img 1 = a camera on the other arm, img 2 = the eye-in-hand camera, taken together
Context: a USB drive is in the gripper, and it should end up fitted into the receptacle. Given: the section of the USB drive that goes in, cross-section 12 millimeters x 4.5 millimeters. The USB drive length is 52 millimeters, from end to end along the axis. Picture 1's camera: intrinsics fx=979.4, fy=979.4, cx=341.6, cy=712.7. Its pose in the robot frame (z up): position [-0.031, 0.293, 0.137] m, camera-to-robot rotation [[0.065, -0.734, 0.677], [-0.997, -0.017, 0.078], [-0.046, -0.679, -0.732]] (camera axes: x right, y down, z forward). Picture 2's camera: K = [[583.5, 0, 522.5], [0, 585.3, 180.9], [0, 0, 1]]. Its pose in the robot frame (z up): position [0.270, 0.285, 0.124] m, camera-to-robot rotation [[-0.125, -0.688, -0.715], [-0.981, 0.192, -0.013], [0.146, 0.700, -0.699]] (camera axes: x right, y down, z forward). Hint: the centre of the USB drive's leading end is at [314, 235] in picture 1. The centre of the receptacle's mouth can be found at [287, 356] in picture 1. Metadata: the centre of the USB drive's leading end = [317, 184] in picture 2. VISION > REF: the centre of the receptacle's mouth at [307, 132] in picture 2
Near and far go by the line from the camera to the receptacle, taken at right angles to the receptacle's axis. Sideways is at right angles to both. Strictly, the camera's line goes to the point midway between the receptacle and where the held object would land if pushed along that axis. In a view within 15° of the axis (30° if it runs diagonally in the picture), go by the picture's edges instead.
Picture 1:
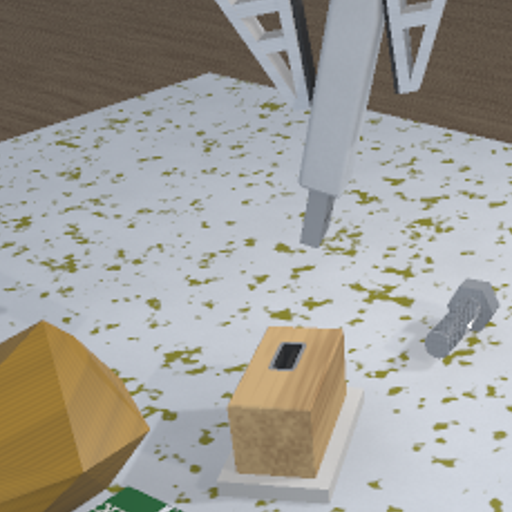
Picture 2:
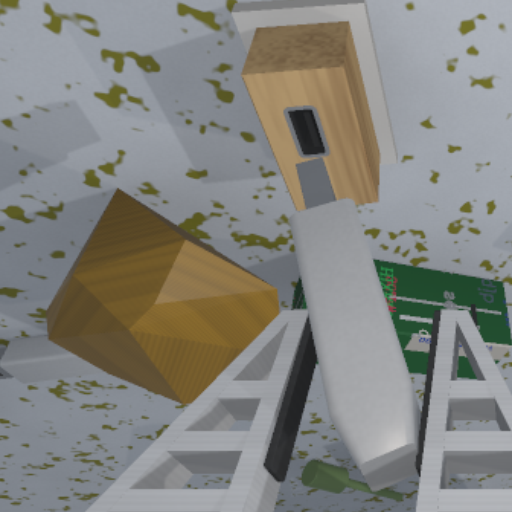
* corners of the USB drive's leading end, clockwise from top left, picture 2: [294, 163], [322, 155], [338, 204], [313, 211]
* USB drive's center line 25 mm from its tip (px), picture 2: [346, 294]
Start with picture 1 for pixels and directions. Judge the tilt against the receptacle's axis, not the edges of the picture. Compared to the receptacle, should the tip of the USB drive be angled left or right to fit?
Right.
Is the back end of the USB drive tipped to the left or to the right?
right
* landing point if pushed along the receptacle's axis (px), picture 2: [329, 98]
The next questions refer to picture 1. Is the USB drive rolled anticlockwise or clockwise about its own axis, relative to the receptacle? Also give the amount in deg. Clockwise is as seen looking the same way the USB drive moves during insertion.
0°
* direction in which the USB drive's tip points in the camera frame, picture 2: [-0.40, -0.65, 0.65]
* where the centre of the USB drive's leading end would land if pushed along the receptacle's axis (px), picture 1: [321, 341]
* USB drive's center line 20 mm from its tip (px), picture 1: [332, 142]
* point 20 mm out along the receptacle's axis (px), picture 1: [280, 273]
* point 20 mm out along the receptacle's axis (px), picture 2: [295, 200]
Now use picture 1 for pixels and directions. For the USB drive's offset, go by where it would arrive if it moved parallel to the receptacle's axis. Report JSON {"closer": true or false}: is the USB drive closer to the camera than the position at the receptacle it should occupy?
{"closer": false}
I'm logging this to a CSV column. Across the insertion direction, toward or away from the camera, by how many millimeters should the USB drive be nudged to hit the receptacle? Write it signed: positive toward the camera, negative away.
7
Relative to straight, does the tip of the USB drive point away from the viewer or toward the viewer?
away
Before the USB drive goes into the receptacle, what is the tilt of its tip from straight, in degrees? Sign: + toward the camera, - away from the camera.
-4°
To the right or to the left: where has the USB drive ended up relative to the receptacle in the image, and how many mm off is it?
To the right, 8 mm
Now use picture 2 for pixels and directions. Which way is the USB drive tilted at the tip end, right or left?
Left
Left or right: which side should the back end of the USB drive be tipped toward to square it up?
Left
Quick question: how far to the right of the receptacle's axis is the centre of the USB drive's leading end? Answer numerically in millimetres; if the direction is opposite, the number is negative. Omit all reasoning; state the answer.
3
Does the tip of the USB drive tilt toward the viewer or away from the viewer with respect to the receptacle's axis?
away
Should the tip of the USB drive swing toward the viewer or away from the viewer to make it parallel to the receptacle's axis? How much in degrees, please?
6° toward
